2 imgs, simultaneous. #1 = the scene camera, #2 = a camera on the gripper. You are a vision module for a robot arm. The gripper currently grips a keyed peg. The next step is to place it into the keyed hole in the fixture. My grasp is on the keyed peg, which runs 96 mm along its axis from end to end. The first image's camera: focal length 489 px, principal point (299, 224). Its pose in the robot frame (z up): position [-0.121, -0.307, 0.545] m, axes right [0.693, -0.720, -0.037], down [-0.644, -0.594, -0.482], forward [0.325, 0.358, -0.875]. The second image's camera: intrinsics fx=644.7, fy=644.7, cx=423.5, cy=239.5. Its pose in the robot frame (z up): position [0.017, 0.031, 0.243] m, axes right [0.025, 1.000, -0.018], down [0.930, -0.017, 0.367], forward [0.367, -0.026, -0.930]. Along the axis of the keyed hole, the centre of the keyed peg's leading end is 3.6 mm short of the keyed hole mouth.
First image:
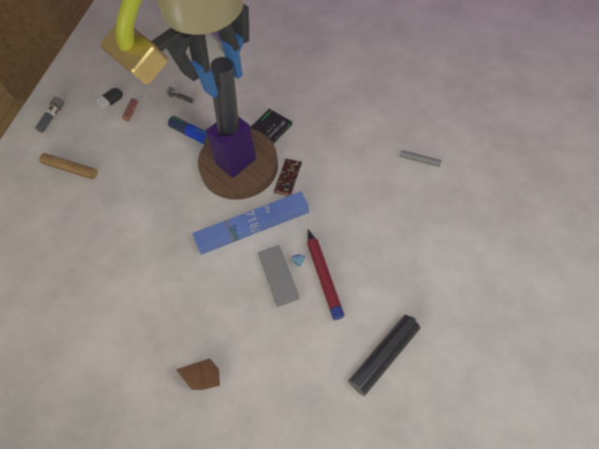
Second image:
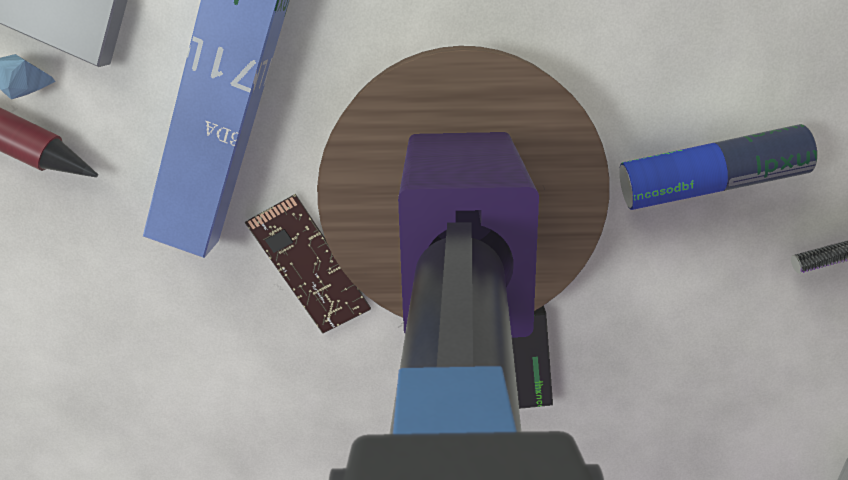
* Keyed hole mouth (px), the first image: (227, 128)
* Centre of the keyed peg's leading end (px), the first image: (229, 126)
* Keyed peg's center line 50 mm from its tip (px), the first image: (225, 96)
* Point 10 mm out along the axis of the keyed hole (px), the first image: (226, 122)
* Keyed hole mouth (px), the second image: (468, 266)
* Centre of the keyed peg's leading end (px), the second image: (459, 276)
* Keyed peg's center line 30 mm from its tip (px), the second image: (457, 341)
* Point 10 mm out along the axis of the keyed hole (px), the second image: (470, 282)
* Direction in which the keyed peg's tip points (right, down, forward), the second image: [0.06, -0.43, 0.90]
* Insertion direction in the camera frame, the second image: [0.02, -0.37, 0.93]
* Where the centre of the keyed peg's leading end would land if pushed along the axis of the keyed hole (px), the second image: (459, 271)
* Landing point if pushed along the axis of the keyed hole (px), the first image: (229, 128)

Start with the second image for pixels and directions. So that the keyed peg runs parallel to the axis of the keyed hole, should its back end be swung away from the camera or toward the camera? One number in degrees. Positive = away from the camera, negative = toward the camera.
-4

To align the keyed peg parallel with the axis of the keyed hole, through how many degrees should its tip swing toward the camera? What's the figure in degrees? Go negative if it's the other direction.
-4

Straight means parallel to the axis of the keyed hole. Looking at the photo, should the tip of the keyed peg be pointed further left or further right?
It should be pointed further left.

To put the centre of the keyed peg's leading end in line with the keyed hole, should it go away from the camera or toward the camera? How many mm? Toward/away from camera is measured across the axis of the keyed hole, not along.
Toward, 1.1 mm

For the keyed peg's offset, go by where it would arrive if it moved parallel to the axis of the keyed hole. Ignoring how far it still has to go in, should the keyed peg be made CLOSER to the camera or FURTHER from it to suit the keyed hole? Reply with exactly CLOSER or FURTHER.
CLOSER

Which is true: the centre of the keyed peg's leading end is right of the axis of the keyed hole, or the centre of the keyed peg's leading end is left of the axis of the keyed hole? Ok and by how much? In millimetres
Left, 2.6 mm

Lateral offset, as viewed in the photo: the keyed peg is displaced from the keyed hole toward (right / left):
Left
